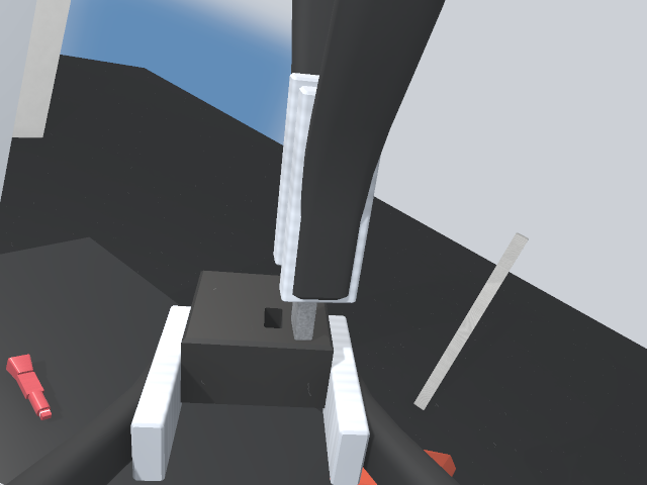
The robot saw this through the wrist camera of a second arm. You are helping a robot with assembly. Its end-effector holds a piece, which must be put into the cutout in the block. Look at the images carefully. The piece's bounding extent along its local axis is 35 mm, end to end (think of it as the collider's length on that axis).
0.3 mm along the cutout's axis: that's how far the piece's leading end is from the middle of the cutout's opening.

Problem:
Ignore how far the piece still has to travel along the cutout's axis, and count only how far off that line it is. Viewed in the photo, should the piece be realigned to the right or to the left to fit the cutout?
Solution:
Left
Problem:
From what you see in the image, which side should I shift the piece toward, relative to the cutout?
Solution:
The left
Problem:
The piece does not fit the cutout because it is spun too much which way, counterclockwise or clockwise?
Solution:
counterclockwise
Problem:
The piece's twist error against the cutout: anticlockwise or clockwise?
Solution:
The twist error is anticlockwise.
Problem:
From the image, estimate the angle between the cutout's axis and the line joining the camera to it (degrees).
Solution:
56
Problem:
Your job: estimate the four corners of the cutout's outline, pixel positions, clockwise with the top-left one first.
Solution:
[264, 307], [282, 308], [282, 328], [263, 327]
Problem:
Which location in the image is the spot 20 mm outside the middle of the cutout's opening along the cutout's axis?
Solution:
[281, 240]
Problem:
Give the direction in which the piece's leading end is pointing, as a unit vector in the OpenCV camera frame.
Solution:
[-0.11, 0.88, 0.46]
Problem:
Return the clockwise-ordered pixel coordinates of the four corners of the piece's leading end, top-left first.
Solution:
[290, 319], [307, 319], [312, 341], [294, 341]
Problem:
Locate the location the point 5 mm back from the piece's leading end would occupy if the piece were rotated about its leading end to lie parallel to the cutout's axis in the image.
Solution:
[303, 311]
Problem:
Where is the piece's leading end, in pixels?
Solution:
[301, 329]
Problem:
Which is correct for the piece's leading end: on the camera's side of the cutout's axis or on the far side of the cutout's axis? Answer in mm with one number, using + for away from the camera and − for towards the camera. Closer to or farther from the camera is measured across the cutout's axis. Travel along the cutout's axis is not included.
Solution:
-4.1
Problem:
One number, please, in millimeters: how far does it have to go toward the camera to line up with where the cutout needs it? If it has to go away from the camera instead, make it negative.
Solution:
-4.1 mm
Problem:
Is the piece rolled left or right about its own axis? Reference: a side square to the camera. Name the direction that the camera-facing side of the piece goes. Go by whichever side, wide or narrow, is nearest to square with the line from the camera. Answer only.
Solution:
Right
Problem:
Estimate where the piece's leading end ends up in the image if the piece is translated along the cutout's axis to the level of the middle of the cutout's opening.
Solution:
[301, 330]
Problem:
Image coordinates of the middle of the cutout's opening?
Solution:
[273, 317]
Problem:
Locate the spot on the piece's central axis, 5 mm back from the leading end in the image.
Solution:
[303, 311]
